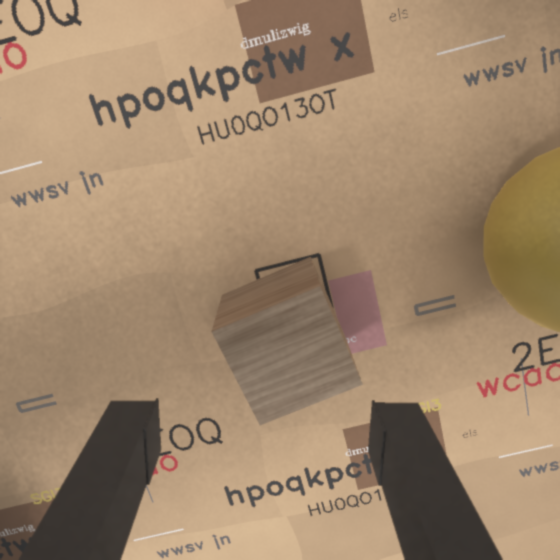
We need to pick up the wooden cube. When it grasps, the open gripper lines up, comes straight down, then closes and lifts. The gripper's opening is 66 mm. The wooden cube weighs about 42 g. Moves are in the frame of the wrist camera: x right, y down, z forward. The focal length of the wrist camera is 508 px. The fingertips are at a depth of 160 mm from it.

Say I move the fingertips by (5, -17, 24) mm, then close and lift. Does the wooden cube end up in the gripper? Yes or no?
Yes

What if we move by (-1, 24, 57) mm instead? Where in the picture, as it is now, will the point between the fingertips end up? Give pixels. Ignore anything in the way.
(266, 443)
